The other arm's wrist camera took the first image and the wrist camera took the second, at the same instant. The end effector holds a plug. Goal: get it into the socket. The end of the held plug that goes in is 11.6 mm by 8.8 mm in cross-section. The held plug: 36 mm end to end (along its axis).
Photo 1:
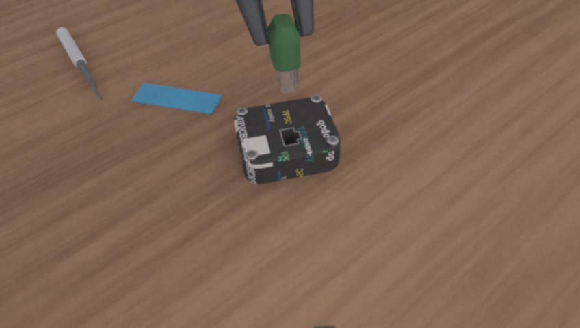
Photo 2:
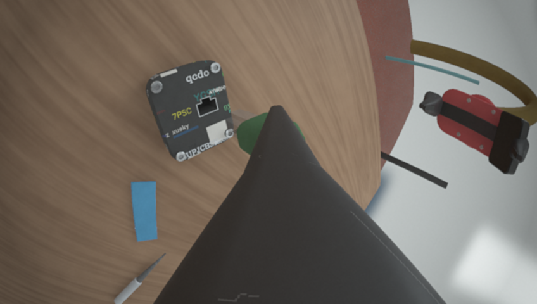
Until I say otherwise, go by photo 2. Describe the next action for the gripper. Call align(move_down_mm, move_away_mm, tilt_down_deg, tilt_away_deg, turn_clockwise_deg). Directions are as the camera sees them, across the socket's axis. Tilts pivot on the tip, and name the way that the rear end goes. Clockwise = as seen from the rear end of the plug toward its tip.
align(0.1, -0.1, 0, 0, 0)
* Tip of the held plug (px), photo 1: x=286, y=85
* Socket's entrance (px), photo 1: x=289, y=136
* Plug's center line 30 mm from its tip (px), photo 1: x=283, y=32
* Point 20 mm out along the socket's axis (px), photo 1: x=287, y=109
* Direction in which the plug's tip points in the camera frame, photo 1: [0.03, 0.67, 0.74]
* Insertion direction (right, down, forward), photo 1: [0.04, 0.67, 0.74]
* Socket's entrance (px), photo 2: x=207, y=107
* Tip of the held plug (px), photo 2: x=237, y=121
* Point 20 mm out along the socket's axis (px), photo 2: x=221, y=114
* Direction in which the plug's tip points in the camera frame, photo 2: [-0.63, -0.37, 0.69]
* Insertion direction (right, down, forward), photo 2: [-0.63, -0.37, 0.69]
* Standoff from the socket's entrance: 35 mm
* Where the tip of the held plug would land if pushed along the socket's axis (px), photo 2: x=207, y=107
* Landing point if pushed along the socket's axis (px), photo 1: x=289, y=137
